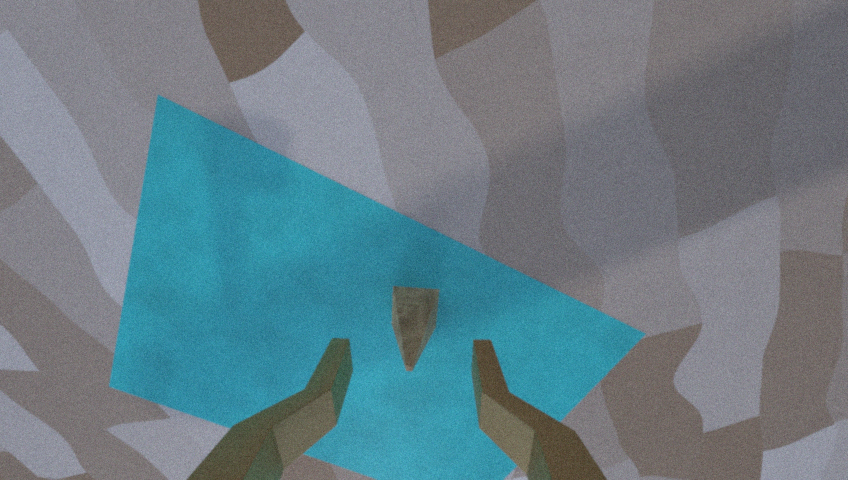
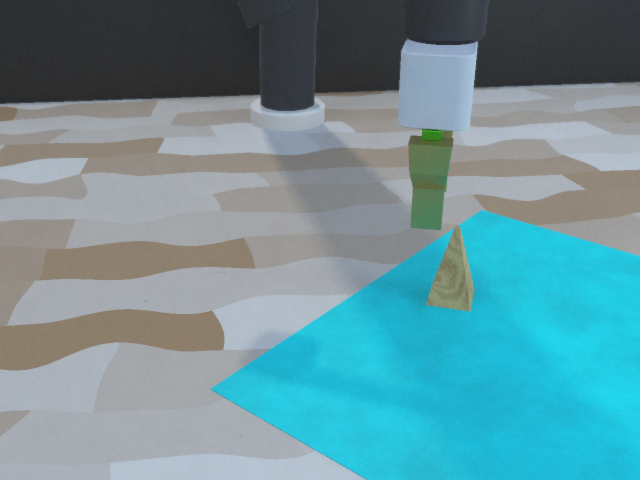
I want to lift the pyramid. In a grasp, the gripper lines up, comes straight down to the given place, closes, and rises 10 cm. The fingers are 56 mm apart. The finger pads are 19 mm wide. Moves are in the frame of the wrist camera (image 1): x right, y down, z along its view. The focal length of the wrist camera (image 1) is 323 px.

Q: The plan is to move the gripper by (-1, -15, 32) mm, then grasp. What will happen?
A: The fingers miss it, and close on air.
